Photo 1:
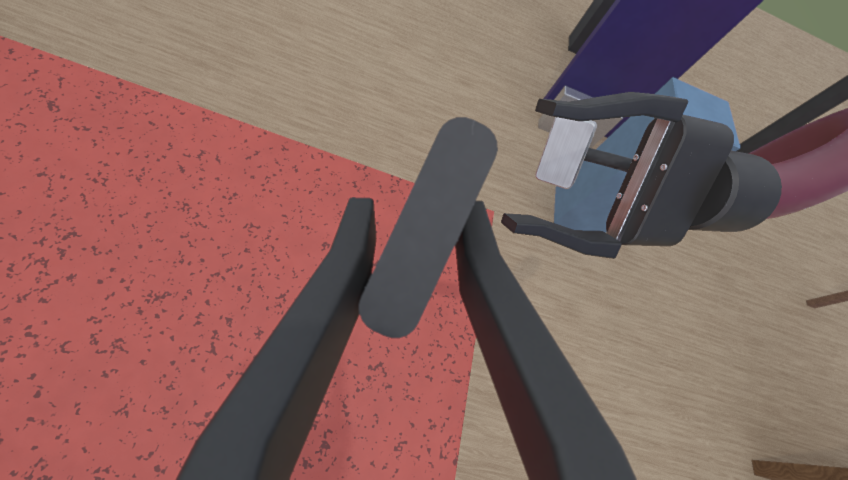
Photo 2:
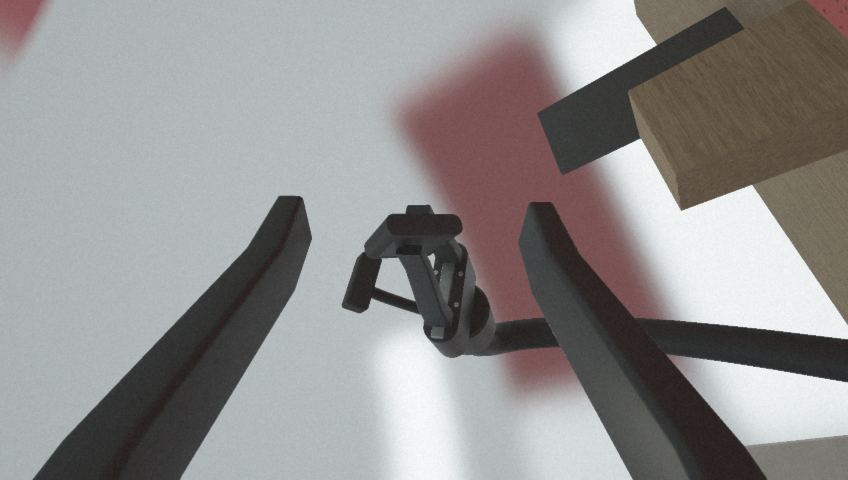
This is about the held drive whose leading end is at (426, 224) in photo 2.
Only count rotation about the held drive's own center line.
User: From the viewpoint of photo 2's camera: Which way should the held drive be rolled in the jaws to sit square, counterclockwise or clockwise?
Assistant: clockwise
